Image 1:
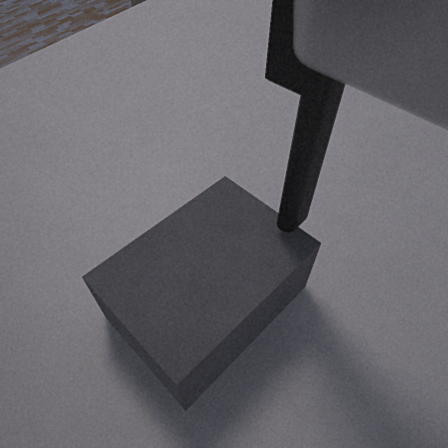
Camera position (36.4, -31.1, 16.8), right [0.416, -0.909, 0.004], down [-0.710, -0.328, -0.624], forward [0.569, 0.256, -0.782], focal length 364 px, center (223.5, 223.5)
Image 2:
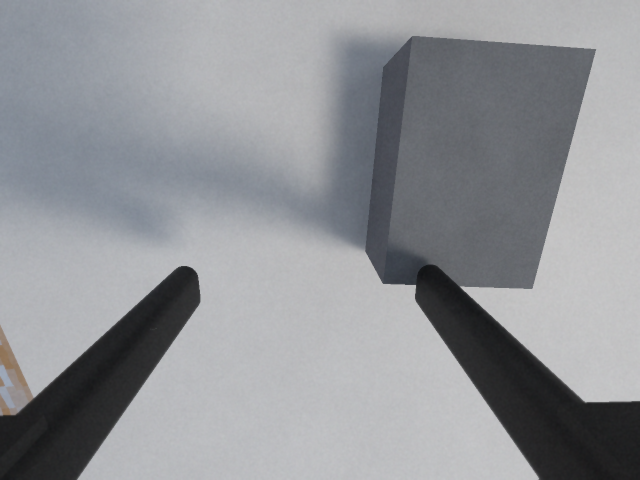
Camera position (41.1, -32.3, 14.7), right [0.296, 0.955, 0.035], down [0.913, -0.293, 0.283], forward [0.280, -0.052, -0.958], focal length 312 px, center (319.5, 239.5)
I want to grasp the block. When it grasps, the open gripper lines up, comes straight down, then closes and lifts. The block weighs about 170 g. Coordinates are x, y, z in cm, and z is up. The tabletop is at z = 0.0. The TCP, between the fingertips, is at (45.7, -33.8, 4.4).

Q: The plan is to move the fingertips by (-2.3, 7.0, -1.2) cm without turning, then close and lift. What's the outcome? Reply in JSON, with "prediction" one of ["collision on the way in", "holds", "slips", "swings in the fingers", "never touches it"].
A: {"prediction": "holds"}
